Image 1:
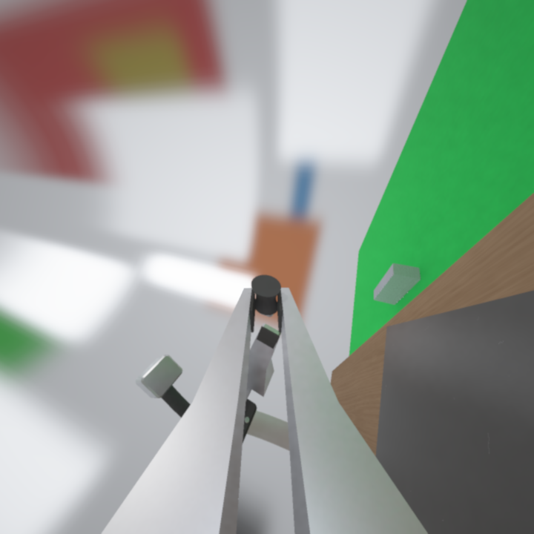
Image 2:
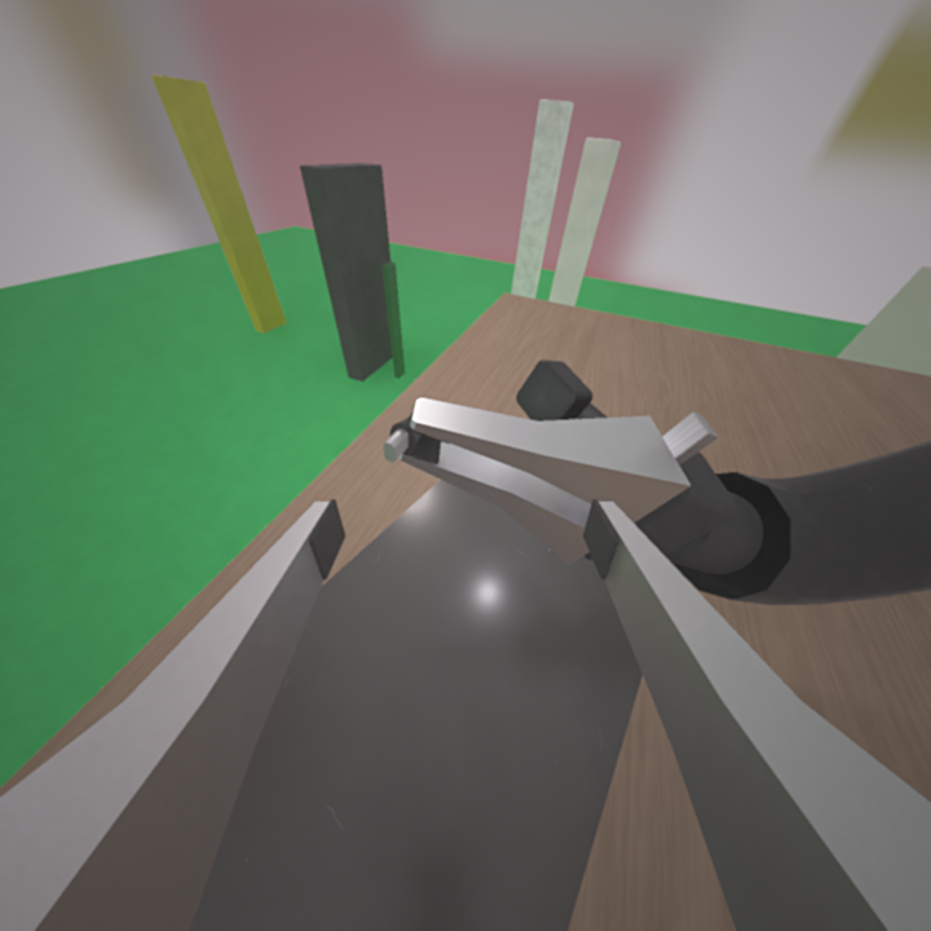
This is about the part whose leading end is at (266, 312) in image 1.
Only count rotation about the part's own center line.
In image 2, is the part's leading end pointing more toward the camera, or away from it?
Toward
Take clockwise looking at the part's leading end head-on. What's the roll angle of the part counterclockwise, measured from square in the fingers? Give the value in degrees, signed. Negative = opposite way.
19.8
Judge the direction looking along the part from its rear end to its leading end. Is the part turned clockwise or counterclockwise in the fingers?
Clockwise
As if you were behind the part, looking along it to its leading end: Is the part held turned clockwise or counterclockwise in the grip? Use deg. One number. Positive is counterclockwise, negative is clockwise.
-19.8
